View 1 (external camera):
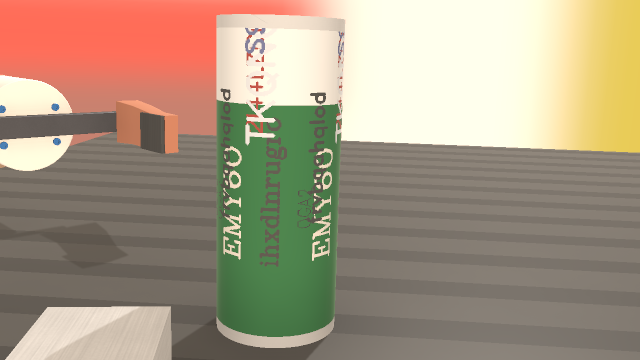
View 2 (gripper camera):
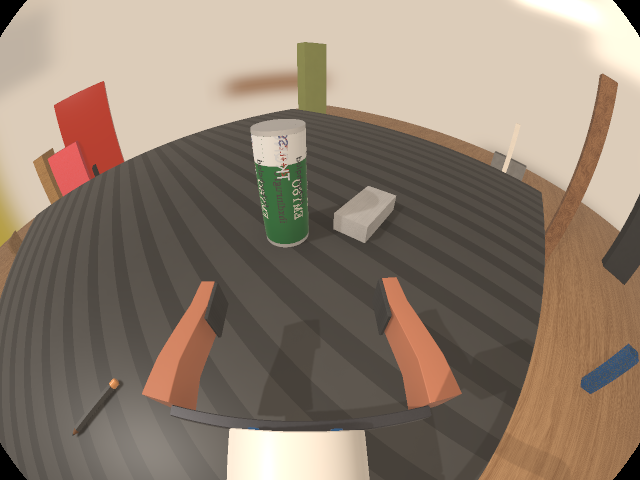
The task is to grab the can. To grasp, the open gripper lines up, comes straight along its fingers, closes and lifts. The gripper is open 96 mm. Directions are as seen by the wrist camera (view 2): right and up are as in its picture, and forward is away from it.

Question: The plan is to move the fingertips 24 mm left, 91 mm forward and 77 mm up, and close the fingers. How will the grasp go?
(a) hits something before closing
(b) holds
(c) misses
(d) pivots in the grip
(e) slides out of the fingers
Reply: e

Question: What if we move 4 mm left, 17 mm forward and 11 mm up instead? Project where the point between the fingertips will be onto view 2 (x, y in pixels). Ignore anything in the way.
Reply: (293, 272)

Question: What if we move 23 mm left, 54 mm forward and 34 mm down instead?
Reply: (278, 316)

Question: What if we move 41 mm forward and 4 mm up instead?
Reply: (302, 276)

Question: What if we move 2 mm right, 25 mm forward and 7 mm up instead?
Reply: (303, 275)

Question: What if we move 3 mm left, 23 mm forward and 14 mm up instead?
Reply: (296, 267)

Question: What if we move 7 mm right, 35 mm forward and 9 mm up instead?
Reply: (311, 271)

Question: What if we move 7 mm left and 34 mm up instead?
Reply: (285, 237)

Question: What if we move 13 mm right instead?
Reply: (318, 293)
